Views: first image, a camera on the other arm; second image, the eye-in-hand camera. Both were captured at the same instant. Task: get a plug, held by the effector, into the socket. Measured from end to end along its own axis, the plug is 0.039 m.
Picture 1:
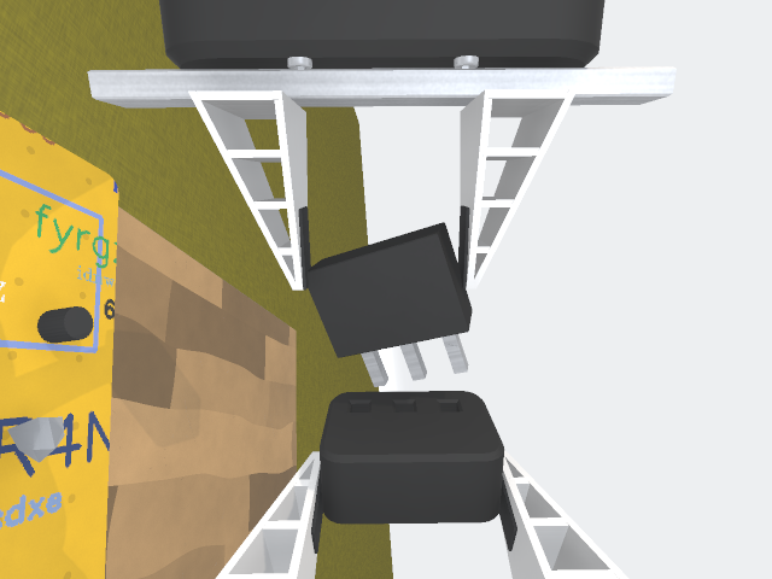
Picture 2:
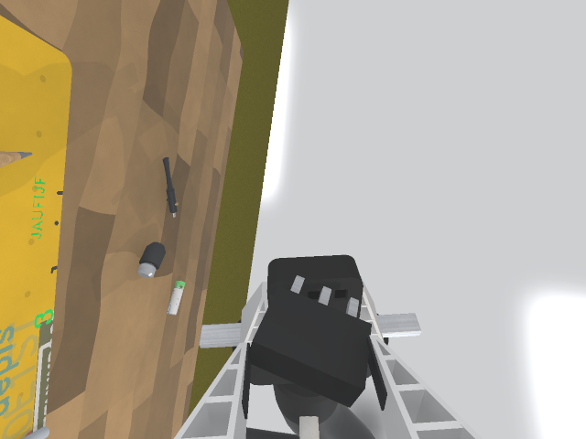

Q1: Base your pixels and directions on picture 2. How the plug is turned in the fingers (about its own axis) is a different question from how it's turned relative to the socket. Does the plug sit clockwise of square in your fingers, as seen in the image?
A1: Yes

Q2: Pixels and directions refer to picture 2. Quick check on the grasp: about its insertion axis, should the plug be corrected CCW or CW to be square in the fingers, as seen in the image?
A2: CCW

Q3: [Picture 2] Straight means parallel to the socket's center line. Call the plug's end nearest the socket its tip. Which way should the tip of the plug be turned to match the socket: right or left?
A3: Left

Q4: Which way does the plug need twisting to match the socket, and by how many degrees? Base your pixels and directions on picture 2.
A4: Counterclockwise, 16°

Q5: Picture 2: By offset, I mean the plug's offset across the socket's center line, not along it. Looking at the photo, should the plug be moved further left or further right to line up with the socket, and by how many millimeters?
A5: Further left, 6 mm

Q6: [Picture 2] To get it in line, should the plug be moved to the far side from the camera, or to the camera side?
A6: To the far side from the camera, 7 mm.

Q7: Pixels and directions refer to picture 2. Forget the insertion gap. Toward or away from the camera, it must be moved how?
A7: Away from the camera
